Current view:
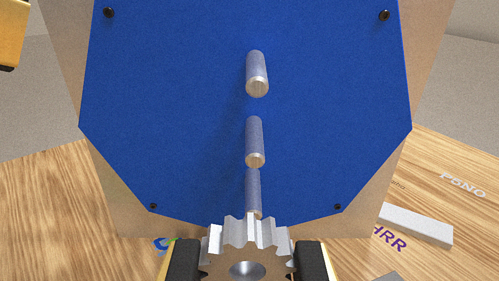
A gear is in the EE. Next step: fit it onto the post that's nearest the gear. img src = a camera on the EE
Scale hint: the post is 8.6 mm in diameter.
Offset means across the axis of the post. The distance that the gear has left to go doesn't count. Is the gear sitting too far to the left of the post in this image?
Yes

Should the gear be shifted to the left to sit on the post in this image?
No
